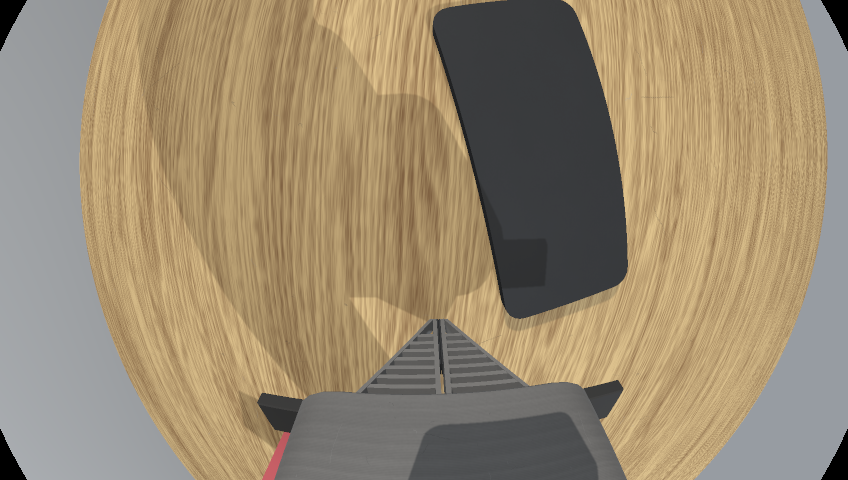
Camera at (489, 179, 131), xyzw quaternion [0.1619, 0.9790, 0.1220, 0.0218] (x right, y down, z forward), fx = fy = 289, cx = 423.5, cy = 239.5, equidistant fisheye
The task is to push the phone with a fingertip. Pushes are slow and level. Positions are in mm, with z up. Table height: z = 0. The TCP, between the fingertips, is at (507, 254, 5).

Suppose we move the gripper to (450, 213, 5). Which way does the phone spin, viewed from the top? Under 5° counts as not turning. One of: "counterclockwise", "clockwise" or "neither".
counterclockwise

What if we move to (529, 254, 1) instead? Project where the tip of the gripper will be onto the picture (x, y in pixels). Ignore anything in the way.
(398, 332)
